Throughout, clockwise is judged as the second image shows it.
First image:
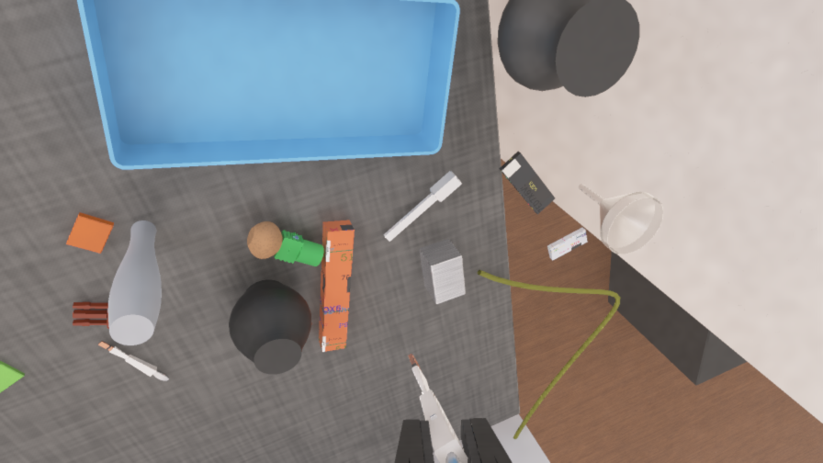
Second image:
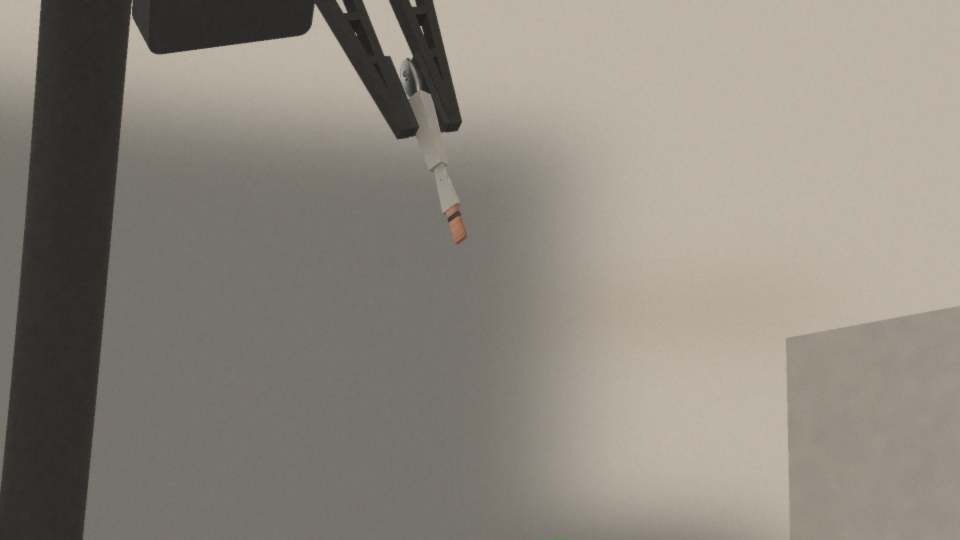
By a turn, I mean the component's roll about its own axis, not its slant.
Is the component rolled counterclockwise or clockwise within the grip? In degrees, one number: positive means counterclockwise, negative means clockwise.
-30
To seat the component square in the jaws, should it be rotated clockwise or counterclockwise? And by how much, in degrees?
Counterclockwise, 30°
